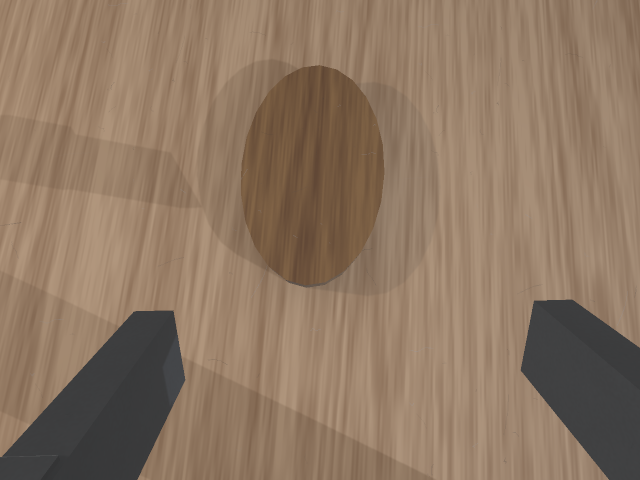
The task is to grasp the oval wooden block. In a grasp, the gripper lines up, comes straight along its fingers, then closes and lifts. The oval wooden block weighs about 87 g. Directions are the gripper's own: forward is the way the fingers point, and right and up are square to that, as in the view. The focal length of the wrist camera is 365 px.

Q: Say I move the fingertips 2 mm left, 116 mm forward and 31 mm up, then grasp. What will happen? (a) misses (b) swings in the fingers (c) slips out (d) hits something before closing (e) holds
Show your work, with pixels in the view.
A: Open fingertips: (240, 173) and (417, 169)
Their height above the table: 10 mm
Way in: clear.
The fingers overlap it by 18 mm from their tips.
Width at the pads: 75 mm
Once gripped, the pads press on it head-on.
Weight: about 87 g
Center of mass: (313, 175)
The pads can hold that.
Answer: e
